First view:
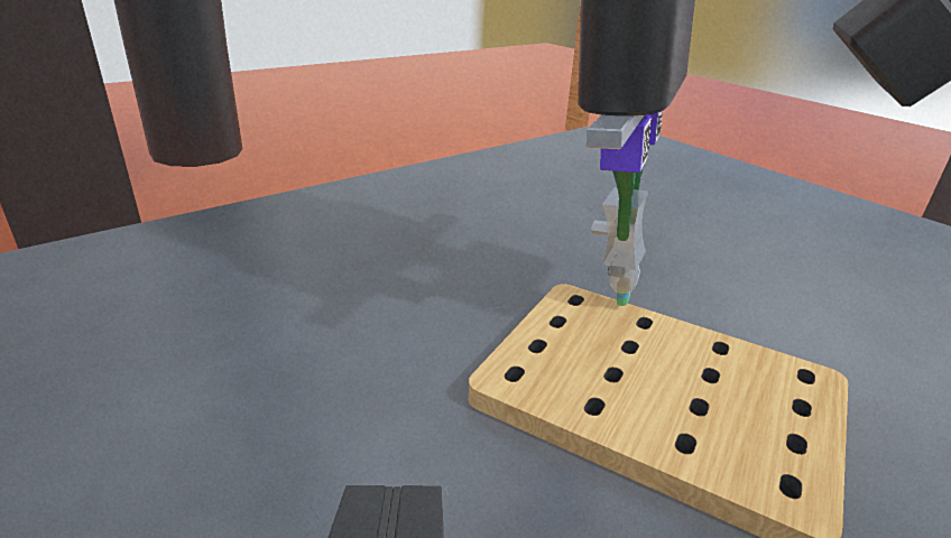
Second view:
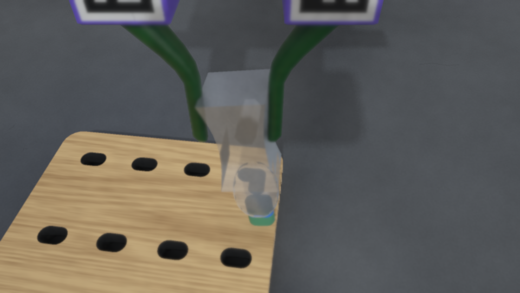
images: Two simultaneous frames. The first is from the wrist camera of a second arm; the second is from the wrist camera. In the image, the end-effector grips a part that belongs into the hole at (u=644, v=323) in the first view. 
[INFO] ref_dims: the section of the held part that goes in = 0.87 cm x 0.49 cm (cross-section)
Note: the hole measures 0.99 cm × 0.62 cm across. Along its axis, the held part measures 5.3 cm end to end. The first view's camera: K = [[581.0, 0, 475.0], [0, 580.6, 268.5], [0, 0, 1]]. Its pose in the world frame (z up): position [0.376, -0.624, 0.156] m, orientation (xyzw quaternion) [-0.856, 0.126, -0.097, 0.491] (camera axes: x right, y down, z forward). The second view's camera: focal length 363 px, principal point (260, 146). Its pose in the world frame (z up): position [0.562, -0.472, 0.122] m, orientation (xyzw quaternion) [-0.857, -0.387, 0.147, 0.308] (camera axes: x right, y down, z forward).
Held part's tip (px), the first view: (623, 300)
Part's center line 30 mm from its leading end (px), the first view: (624, 245)
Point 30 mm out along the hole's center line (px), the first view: (657, 264)
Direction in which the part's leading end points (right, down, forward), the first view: [0.12, 0.83, 0.54]
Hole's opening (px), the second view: (236, 257)
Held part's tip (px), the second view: (262, 220)
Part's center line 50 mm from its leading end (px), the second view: (236, 98)
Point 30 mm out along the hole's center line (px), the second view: (228, 210)
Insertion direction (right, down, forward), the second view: [0.01, 0.64, 0.77]
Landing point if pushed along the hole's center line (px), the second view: (262, 224)
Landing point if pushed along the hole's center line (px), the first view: (621, 306)

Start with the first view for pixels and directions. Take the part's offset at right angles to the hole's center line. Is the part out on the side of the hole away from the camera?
Yes

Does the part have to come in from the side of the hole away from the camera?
Yes

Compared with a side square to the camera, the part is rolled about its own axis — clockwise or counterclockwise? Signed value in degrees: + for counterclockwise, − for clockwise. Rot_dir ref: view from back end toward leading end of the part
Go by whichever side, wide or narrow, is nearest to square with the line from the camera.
-15

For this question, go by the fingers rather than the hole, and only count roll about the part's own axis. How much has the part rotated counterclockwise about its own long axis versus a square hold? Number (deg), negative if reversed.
-6

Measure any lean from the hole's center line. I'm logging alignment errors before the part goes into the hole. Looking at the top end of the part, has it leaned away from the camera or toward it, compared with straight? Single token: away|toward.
toward

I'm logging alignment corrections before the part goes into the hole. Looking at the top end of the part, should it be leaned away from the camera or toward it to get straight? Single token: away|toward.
away

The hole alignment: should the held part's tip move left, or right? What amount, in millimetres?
Right, 11.2 mm

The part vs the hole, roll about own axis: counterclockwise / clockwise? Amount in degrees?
Counterclockwise, 2°

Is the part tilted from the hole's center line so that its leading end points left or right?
Right

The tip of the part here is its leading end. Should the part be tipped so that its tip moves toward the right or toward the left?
Its tip should move toward the left.
